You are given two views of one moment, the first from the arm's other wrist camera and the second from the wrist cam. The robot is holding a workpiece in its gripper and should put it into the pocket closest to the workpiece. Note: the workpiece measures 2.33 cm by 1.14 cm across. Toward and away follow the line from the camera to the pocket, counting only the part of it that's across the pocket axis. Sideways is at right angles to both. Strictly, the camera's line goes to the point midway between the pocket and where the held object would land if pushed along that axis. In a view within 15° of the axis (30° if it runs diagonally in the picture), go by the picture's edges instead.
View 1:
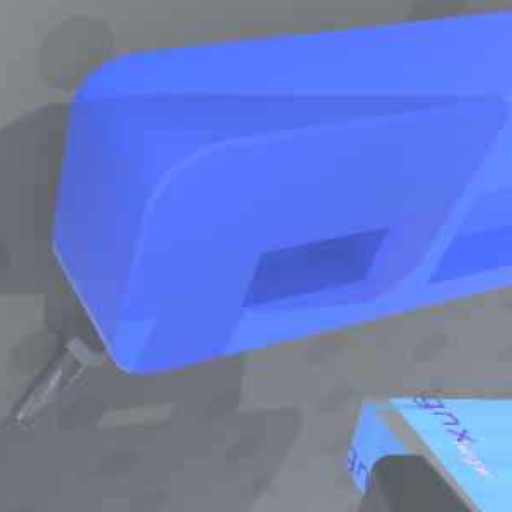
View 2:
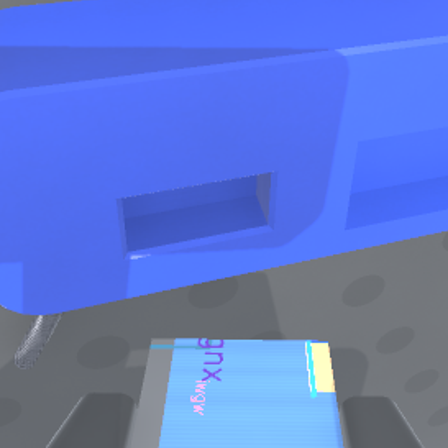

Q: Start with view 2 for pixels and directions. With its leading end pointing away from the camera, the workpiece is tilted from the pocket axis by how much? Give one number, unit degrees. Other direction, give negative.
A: 16
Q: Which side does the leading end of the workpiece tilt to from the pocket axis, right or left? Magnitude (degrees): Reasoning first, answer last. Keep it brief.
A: Leading end at (239, 371)
10 mm back along its center line: (237, 437)
If it were straight, that would be at (259, 446)
The difference has a component of 18.8 px left
At about 8.35 px/mm, that's 18.8 / 8.35 = 2.3 mm
Its back end leans asin(2.3 / 10) = 13° that way, so its leading end points right
Final answer: 13° right
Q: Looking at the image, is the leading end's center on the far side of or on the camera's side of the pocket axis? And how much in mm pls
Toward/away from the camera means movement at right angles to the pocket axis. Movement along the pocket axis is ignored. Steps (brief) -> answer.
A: View 2: leading end at (239, 371), pocket at (200, 216)
View 1: leading end at (441, 432), pocket at (319, 270)
Let g be the gap along the axis, d the offset away from view 2's camera, and s the offset to the right in view 2
s ≈ -0.6 mm
In view 2 it looks 21.3 mm out along the axis: 0.73 g + 0.68 d = 21.3
In view 1 it looks -3.3 mm across the axis (right is positive): -0.58 d + 0.81 s = -3.3
Solving: g = 24.7 mm, d = 4.9 mm
Final answer: 4.9 mm to the far side
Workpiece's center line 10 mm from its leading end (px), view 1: (500, 501)
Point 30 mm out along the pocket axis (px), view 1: (496, 451)
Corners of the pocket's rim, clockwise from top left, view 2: (122, 201), (272, 175), (269, 228), (128, 256)
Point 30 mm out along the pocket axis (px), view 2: (249, 389)
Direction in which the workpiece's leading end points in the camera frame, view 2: [-0.01, -0.33, 0.94]
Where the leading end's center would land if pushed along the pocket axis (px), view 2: (202, 236)
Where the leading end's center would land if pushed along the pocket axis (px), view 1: (310, 292)
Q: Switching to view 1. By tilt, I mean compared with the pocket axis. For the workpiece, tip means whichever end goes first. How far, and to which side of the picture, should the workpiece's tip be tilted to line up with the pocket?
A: 2° to the left
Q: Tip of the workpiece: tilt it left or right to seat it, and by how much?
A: Left by 2°
